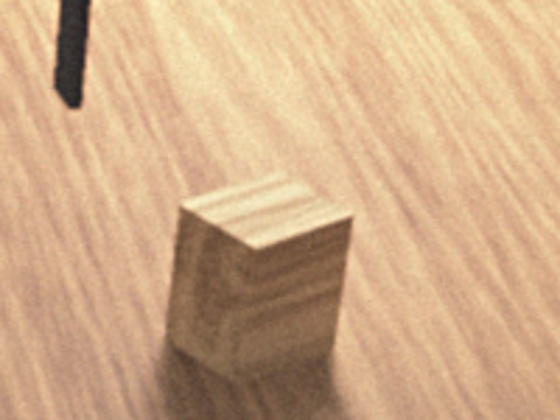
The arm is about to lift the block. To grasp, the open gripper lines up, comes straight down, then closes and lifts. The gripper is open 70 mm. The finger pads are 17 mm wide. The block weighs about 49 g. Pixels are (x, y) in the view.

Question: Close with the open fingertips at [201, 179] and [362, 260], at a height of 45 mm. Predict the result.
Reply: It's held firmly, and lifts cleanly.
